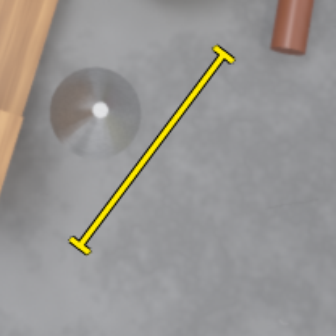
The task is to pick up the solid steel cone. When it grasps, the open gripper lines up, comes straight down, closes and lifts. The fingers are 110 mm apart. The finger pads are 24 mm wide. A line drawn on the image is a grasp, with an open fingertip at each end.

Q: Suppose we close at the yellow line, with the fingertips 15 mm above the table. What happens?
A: The fingers miss it, and close on air.
